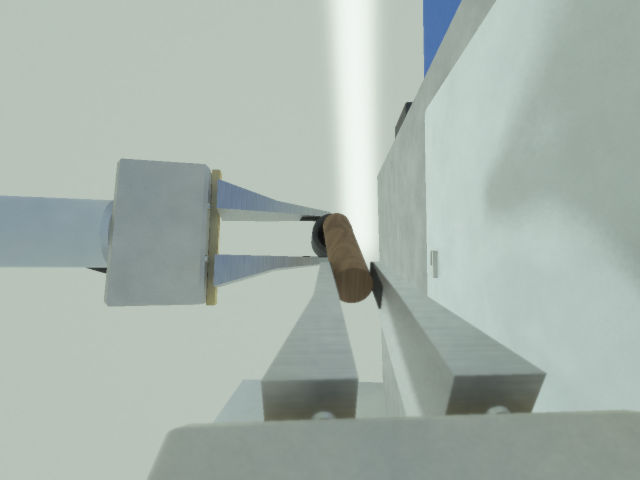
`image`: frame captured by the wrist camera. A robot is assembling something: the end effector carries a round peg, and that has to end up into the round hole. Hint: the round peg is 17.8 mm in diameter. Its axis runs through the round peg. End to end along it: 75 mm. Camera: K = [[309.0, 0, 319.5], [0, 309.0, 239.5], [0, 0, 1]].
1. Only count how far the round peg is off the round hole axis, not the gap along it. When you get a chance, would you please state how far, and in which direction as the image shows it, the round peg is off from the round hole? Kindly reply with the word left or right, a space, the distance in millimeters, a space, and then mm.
right 2 mm
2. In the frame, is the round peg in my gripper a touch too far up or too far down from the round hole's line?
up
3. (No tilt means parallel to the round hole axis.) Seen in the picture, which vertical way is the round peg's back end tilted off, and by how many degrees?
Down, 32°
